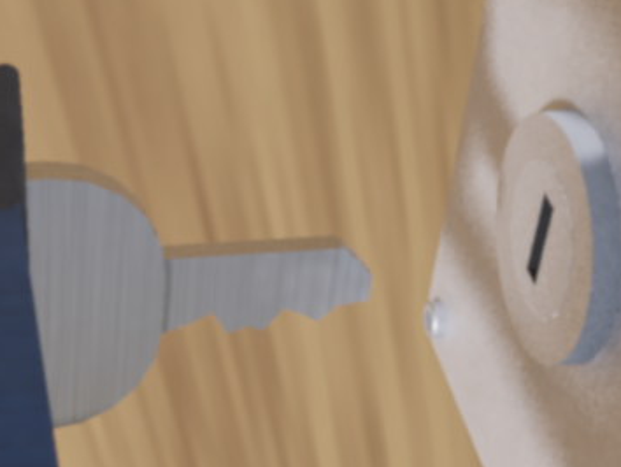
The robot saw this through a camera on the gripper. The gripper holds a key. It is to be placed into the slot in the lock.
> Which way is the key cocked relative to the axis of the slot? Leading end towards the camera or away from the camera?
away
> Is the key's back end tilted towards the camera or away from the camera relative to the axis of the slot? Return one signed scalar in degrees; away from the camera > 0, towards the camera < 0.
-4.1
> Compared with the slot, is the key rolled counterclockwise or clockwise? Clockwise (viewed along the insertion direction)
counterclockwise
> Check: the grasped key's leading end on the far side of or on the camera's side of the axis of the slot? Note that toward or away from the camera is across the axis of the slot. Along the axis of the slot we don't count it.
far side
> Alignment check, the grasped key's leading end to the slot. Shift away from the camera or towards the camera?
towards
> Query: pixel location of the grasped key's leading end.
(366, 280)
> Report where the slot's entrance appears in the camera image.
(540, 239)
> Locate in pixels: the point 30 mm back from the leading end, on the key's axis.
(47, 300)
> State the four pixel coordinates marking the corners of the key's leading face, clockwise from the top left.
(363, 261), (372, 275), (368, 299), (360, 286)
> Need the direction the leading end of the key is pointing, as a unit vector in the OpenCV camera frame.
[0.99, -0.06, 0.09]
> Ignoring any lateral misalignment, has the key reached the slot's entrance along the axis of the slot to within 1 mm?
no
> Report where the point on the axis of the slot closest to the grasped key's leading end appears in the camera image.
(369, 250)
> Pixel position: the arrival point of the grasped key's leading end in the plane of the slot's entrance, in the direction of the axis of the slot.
(534, 270)
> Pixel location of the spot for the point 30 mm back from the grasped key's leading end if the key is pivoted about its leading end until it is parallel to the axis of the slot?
(45, 301)
